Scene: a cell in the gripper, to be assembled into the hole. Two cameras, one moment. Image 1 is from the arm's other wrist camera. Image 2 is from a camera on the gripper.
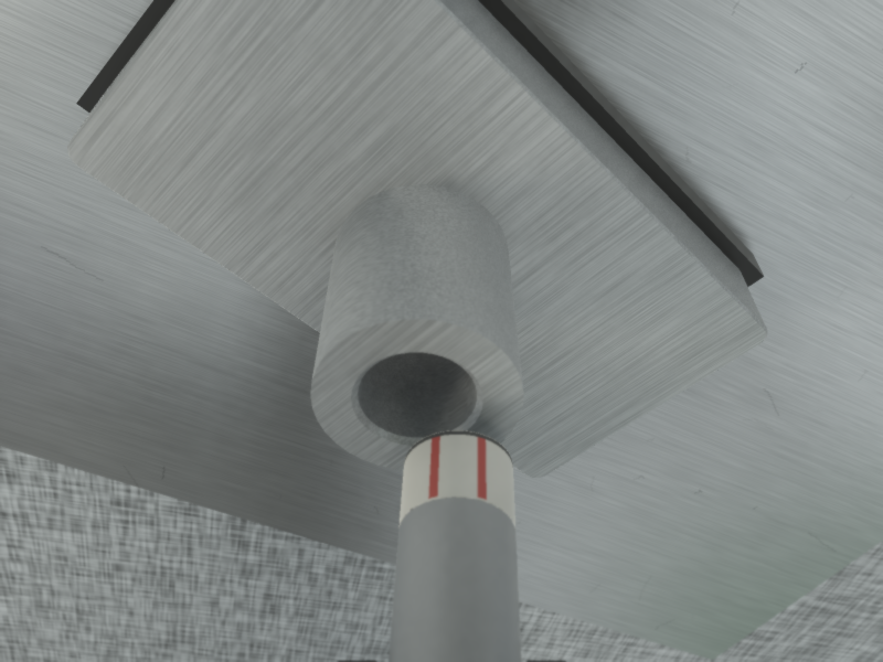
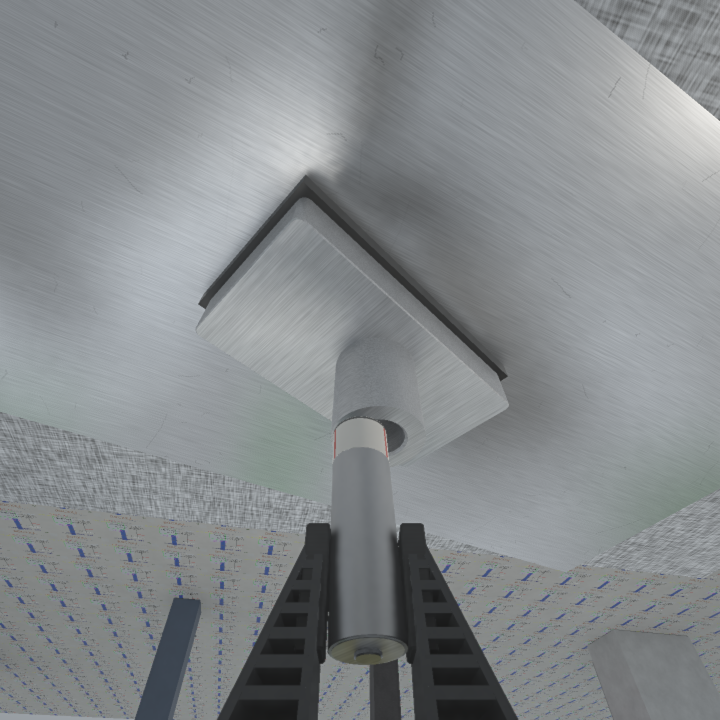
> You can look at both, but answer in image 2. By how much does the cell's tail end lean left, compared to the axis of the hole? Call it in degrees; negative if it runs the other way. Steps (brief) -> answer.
Tip at (359, 434)
50 mm back along its center line: (365, 582)
If it were straight, that would be at (359, 585)
The difference has a component of 5.9 px right
At about 3.95 px/mm, that's 5.9 / 3.95 = 1.5 mm
Its tail end leans asin(1.5 / 50) = 2° that way, so its tip points left
=> -2
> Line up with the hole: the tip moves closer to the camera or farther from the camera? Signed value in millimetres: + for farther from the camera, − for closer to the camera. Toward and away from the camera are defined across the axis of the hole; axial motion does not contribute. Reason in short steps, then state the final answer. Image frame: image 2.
Image 2: tip at (359, 434), hole at (378, 439)
Image 1: tip at (458, 464), hole at (417, 401)
Let g be the gap along the axis, d the offset away from image 2's camera, and s the offset to the right in image 2
s ≈ -6.6 mm
In image 2 it looks -2.1 mm out along the axis: 0.77 g + 0.64 d + 0.02 s = -2.1
In image 1 it looks 10.5 mm out along the axis: 0.71 g - 0.71 d + 0.05 s = 10.5
Solving: g = 5.5 mm, d = -9.7 mm
=> 9.7
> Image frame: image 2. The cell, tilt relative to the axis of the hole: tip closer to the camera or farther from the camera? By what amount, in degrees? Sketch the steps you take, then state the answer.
Tip at (359, 434)
50 mm back along its center line: (365, 582)
If it were straight, that would be at (359, 585)
The difference has a component of 2.1 px closer to the camera
At about 1.73 px/mm, that's 2.1 / 1.73 = 1.2 mm
Its tail end leans asin(1.2 / 50) = 1° that way, so its tip points farther from the camera
=> 1° farther
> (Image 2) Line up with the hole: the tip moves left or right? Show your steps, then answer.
Tip at (359, 434), hole at (378, 439)
Gap along the axis ≈ 5.6 mm
Pushed straight in, it lands at (359, 422)
Its miss has a component of 18.1 px left
Scale that way ≈ 2.74 px/mm
Offset = 18.1 / 2.74 = 6.6 mm
=> right
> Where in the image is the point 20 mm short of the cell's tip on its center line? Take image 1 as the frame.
(456, 568)
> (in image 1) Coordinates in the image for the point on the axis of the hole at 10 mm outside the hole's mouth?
(415, 446)
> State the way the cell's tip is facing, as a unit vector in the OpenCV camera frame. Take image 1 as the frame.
[0.03, -0.66, 0.75]
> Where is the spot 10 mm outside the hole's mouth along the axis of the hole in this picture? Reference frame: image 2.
(379, 461)
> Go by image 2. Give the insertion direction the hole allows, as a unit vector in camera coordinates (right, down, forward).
[0.00, -0.63, 0.78]
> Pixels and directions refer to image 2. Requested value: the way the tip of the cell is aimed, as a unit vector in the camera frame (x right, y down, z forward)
[-0.03, -0.61, 0.79]
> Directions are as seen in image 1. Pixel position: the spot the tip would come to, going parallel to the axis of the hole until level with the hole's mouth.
(458, 440)
